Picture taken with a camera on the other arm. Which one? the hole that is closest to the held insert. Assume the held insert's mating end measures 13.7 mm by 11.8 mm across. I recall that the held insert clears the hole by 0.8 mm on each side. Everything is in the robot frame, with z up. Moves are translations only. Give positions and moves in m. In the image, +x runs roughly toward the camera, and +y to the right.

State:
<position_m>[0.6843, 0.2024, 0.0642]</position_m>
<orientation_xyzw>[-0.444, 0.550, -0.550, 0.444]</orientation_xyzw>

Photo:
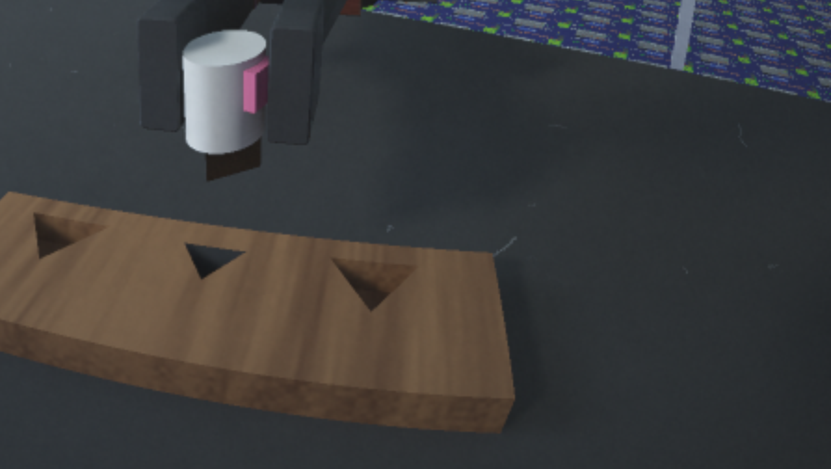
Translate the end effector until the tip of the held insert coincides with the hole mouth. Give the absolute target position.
[0.6793, 0.1995, 0.0349]
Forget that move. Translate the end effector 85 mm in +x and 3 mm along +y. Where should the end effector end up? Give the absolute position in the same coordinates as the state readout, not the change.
[0.7693, 0.2054, 0.0642]
